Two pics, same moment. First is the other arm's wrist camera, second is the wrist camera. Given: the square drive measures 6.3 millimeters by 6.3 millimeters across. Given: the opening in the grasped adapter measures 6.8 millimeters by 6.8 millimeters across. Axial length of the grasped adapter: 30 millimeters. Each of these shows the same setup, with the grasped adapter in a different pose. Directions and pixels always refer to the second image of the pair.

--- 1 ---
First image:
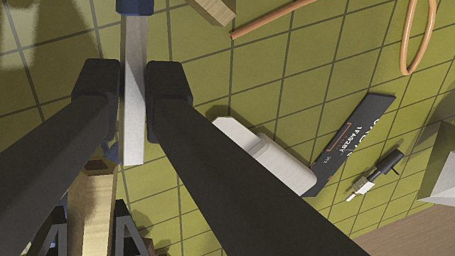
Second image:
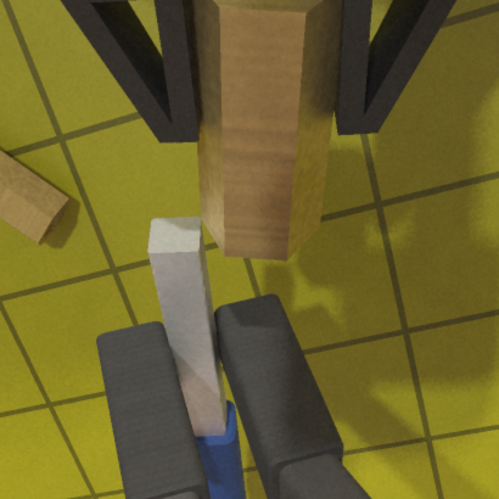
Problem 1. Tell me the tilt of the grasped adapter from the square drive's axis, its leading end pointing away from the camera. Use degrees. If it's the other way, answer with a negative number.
+1

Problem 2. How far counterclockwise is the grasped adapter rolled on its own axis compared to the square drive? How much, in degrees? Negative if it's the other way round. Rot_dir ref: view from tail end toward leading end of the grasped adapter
-5
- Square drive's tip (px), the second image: (174, 234)
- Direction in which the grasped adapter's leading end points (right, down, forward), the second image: [-0.02, 0.60, 0.80]

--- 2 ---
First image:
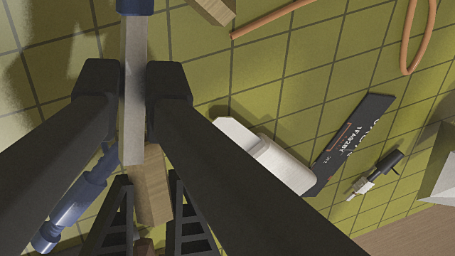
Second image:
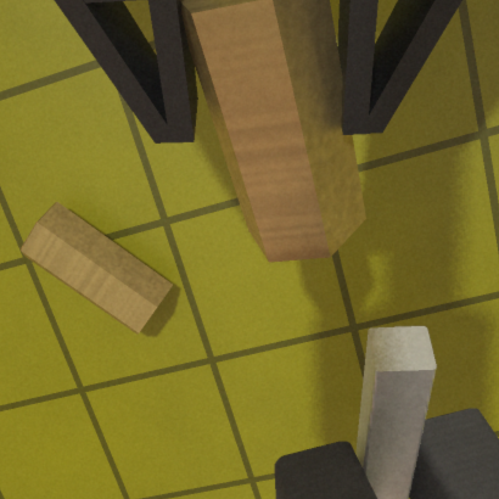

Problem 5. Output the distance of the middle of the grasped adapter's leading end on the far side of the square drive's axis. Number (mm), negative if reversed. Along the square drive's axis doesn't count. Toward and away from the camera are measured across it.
+18

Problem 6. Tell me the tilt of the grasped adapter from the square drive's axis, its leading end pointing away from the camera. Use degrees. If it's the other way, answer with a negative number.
+3

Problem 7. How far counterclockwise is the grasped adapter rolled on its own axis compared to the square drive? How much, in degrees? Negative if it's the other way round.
-10
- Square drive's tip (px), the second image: (401, 348)
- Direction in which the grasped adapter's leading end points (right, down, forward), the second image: [0.25, 0.64, 0.72]

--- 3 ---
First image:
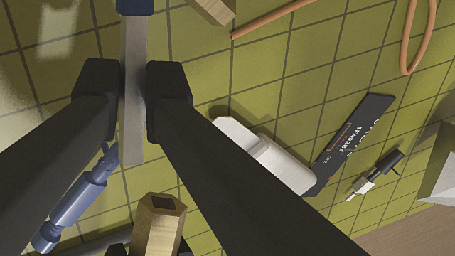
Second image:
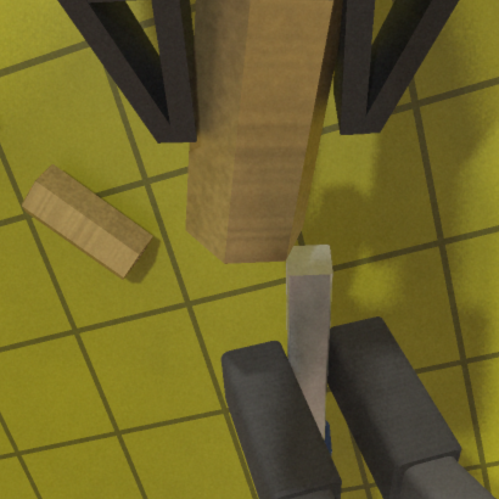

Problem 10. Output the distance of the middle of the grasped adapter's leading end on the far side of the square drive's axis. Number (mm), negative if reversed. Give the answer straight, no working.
-7

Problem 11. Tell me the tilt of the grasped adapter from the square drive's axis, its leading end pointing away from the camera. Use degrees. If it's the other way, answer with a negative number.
-1

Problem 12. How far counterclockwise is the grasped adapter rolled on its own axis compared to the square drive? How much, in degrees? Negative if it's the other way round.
+11
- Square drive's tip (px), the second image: (308, 259)
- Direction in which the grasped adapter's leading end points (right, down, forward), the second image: [-0.11, 0.67, 0.74]

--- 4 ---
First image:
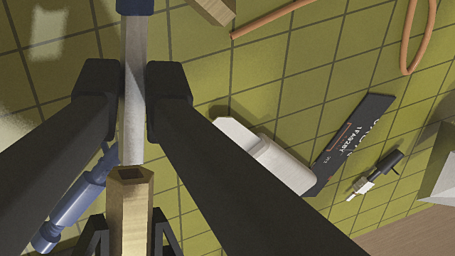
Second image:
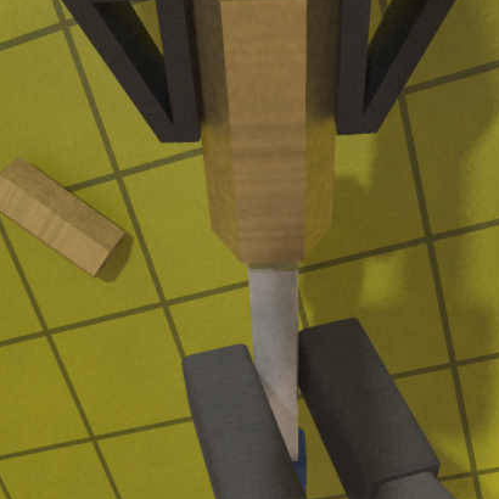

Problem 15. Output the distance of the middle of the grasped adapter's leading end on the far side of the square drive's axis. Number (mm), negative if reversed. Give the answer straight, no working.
0

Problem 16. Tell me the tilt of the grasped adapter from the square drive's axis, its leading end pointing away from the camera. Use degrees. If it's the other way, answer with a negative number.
0

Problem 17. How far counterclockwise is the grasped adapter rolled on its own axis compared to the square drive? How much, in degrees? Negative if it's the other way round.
0
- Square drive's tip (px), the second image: (272, 255)
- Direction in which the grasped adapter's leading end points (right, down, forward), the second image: [0.05, 0.66, 0.75]

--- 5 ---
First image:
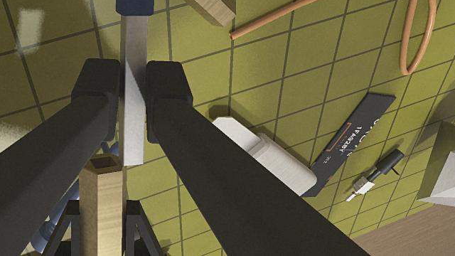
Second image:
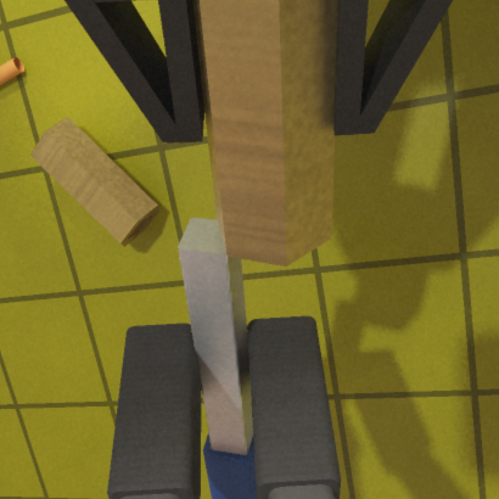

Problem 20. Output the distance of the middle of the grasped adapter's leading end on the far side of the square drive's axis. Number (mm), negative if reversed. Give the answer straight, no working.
-1

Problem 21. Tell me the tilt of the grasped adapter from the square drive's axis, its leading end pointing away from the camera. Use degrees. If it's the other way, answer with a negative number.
-1

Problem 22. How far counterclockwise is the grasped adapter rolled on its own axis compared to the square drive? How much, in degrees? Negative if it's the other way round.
-6
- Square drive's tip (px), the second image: (208, 235)
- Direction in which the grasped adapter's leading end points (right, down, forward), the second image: [0.06, 0.68, 0.73]
